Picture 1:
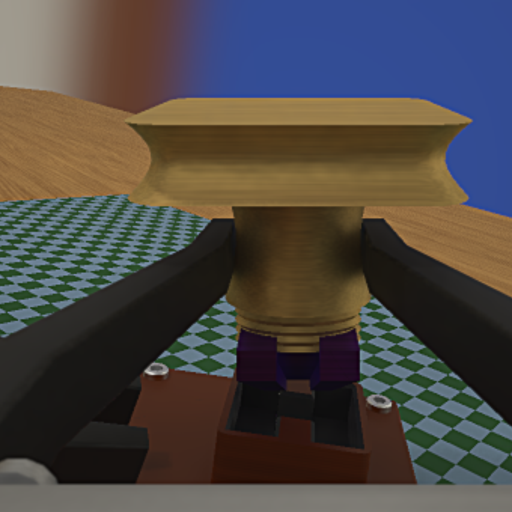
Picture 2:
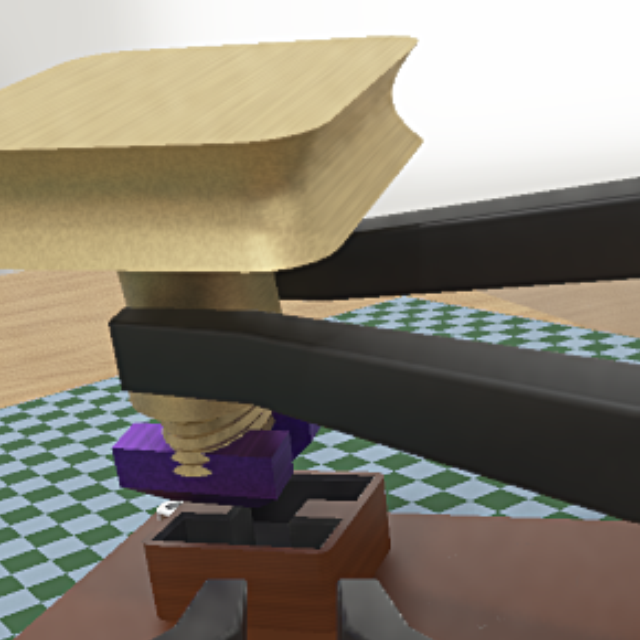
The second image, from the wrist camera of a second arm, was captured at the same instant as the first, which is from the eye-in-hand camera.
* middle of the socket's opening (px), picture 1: (296, 404)
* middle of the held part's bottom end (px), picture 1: (298, 374)
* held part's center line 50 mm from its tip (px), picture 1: (298, 143)
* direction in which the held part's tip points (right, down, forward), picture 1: [0.00, 0.98, 0.19]
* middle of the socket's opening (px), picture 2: (267, 506)
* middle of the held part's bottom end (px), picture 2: (231, 481)
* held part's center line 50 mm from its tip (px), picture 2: (178, 144)
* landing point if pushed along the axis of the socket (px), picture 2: (235, 506)
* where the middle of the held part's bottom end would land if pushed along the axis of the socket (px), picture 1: (295, 392)
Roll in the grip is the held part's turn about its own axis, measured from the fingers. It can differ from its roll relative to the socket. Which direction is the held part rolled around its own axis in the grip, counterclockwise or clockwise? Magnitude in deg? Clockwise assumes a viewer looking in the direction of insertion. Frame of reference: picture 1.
0 degrees
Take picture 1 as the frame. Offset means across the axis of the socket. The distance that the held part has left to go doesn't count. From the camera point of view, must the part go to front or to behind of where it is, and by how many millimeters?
To front, 5 mm
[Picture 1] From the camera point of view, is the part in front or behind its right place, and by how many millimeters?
Behind, 5 mm
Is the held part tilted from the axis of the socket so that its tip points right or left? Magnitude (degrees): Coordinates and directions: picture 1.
right, 7 degrees
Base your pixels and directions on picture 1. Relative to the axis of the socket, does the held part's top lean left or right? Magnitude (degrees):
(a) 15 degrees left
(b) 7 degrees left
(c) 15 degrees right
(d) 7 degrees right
b
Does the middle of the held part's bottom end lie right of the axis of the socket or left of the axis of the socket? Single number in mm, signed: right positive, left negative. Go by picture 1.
-1
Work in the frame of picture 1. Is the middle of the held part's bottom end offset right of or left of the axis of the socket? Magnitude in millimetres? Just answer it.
left, 1 mm
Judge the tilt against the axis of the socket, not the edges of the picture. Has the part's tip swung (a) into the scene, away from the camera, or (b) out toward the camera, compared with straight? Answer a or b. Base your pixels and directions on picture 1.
a
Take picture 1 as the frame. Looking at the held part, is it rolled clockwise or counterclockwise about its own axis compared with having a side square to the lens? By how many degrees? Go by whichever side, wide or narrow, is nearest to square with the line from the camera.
0 degrees
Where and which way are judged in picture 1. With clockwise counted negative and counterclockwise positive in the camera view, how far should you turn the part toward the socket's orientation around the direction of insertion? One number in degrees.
-2°
